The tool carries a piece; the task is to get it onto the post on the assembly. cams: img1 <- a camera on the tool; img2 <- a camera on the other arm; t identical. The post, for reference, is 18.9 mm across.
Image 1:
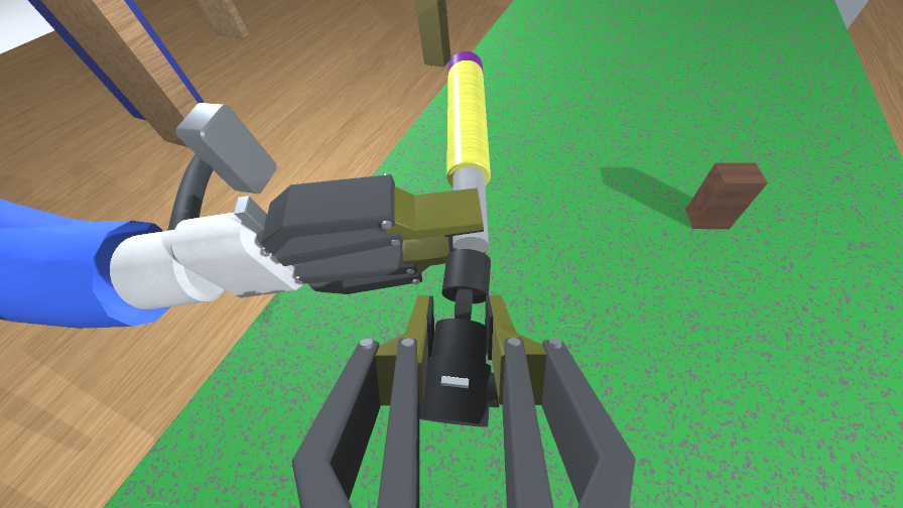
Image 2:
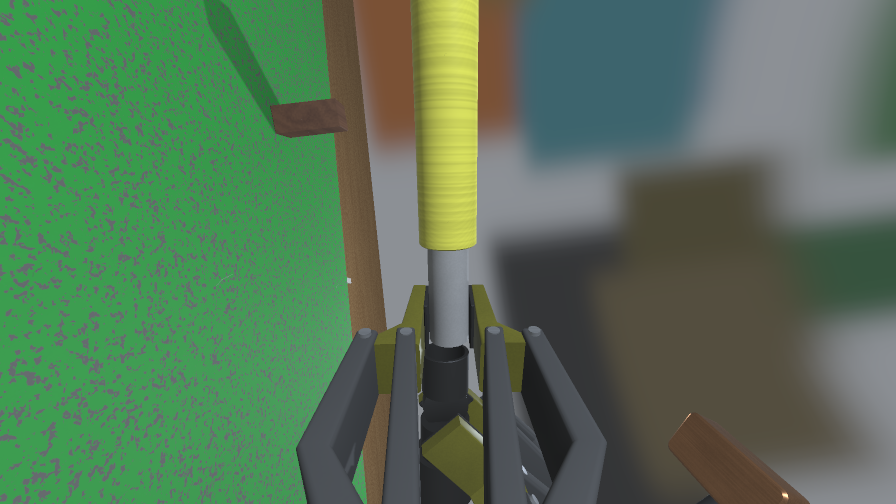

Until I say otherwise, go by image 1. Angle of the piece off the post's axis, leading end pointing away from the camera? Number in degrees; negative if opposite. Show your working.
If it were straight, the piece would be seen about 61° from end-on
It's seen about 63° from end-on
Its tail end leans 63 - 61 = 2° farther from the camera, so its leading end points closer to the camera
Answer: -2
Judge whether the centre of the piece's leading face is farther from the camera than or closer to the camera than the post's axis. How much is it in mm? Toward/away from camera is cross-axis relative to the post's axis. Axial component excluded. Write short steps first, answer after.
Image 1: leading end at x=468, y=259, post at x=470, y=246
Image 2: leading end at x=445, y=350, post at x=449, y=337
Let g be the gap along the axis, d the offset away from image 1's camera, and s the offset to the right in image 1
s ≈ -1.3 mm
In image 1 it looks 6.8 mm out along the axis: 0.86 g + 0.52 d = 6.8
In image 2 it looks -2.0 mm across the axis (right is positive): -1.0 d - 0.08 s = -2.0
Solving: g = 6.6 mm, d = 2.1 mm
Answer: Farther, 2.1 mm
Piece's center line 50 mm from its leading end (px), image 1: x=458, y=357
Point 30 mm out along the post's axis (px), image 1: x=472, y=299
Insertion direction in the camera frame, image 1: [-0.01, -0.86, 0.51]
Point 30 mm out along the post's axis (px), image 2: x=449, y=389
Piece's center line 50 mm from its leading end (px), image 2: x=444, y=442
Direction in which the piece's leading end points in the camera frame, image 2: [0.01, -0.99, -0.15]
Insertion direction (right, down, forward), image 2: [-0.01, -0.96, -0.27]
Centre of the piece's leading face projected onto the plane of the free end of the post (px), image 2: x=445, y=338
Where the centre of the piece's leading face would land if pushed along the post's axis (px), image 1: x=468, y=248
